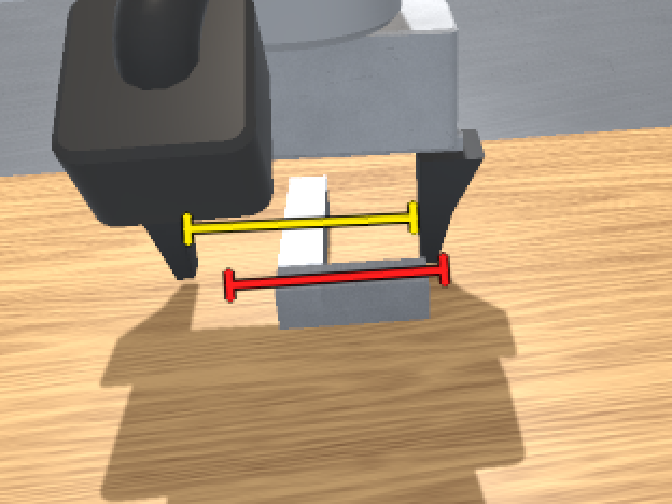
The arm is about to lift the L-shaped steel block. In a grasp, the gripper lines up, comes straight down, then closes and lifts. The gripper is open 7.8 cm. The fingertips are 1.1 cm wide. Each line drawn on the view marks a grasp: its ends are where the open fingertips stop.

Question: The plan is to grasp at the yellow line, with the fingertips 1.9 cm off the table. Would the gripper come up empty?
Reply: Yes
